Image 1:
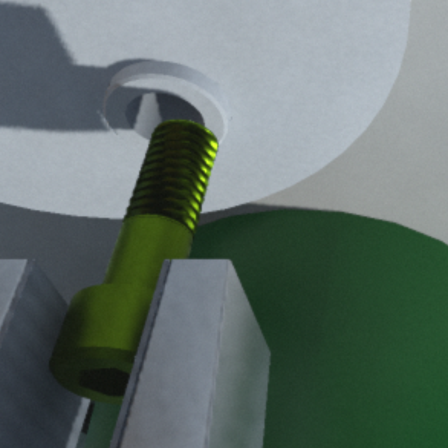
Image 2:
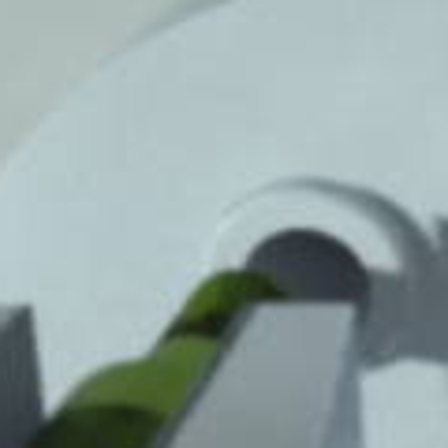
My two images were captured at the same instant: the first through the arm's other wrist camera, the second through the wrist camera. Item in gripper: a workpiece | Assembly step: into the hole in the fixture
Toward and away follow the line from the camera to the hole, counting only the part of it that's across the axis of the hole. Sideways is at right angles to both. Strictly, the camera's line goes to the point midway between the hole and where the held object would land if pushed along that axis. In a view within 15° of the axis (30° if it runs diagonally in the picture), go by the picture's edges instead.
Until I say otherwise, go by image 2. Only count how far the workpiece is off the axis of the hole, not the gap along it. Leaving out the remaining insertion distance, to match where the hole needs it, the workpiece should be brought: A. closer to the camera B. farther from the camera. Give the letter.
A
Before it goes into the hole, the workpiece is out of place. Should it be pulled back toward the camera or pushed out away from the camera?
Pulled back
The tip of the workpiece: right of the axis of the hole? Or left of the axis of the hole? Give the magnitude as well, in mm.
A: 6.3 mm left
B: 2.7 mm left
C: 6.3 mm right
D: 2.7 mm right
B
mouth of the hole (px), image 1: (165, 120)
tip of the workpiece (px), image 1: (186, 138)
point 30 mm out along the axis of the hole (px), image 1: (93, 333)
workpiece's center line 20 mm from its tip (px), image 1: (142, 284)
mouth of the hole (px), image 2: (306, 289)
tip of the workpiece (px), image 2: (244, 318)
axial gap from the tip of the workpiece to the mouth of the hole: 3.8 mm
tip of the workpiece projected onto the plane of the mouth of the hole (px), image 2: (257, 297)
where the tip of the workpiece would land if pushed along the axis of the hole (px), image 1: (193, 115)
